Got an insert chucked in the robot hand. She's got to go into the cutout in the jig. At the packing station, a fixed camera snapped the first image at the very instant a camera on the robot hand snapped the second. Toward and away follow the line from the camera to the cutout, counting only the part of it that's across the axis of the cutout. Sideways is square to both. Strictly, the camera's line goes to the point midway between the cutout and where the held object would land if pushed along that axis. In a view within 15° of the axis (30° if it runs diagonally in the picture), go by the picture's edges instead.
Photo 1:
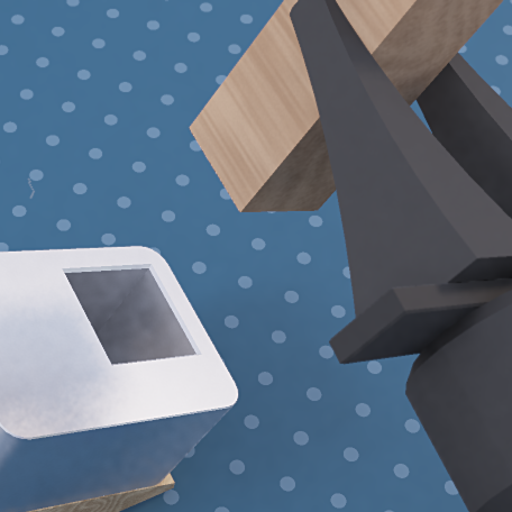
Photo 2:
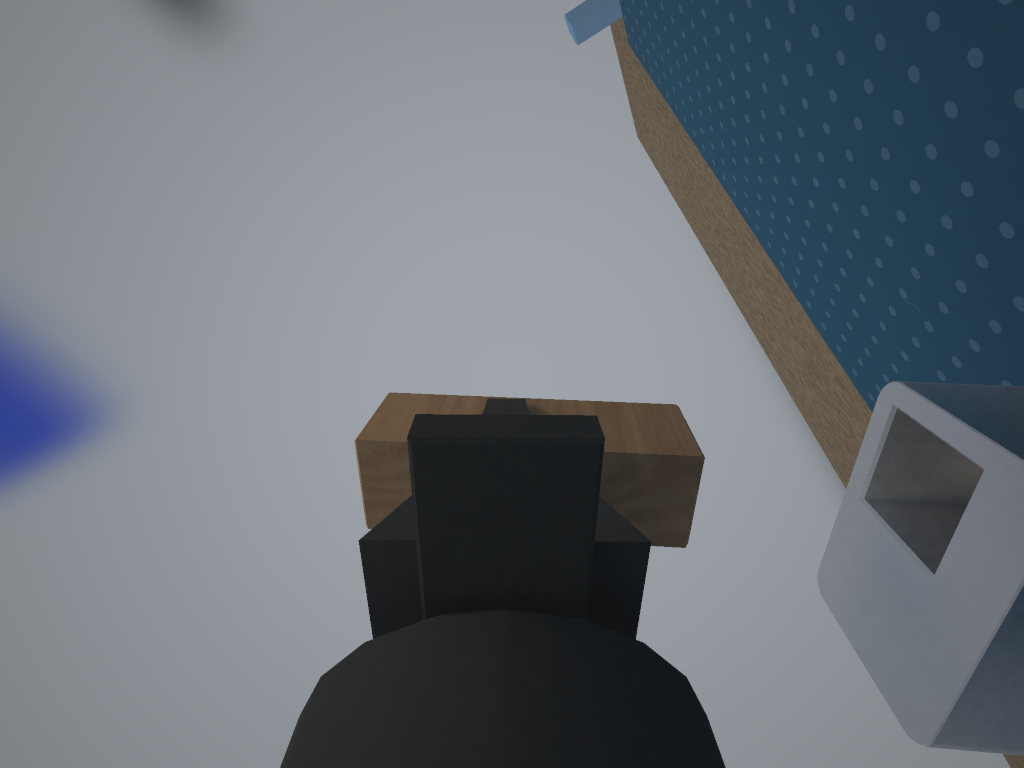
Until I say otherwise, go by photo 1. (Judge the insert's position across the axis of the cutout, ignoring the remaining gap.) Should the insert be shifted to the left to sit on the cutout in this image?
Yes
